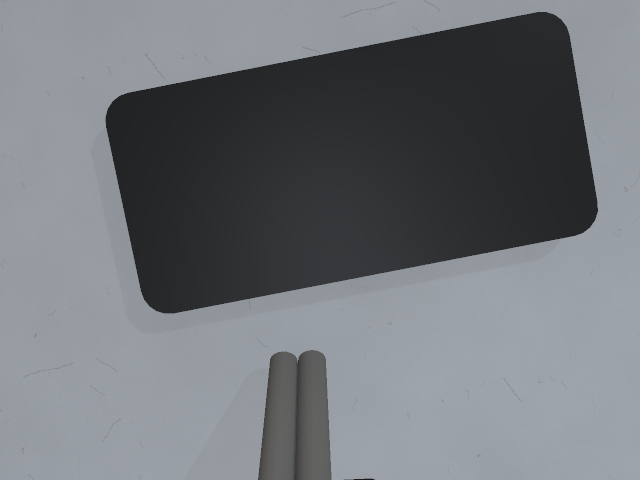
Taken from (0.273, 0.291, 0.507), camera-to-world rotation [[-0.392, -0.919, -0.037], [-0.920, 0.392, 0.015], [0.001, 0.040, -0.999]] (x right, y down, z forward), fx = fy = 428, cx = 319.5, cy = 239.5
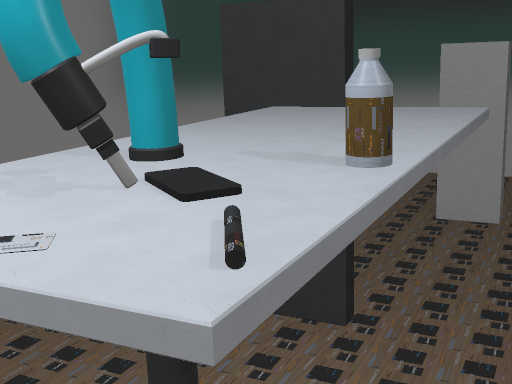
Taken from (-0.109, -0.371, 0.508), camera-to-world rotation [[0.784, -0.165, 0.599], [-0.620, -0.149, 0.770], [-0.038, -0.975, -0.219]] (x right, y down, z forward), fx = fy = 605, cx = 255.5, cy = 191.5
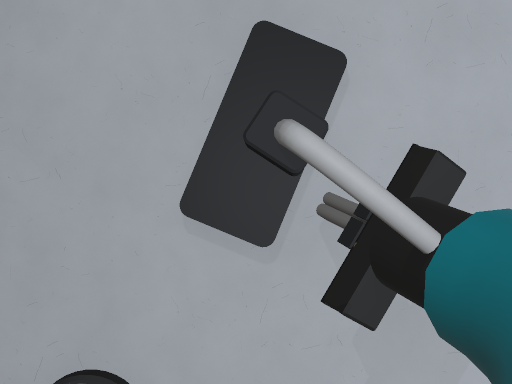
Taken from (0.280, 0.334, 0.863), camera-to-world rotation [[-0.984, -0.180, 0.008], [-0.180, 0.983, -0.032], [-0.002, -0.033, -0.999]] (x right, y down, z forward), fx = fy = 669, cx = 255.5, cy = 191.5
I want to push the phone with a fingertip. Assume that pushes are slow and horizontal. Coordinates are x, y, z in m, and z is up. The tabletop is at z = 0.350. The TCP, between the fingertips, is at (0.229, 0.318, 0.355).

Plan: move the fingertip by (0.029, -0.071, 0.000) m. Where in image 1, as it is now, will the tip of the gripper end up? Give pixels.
(452, 213)

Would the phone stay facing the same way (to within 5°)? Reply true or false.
false

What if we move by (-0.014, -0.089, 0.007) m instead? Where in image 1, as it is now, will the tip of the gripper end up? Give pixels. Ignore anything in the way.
(555, 308)
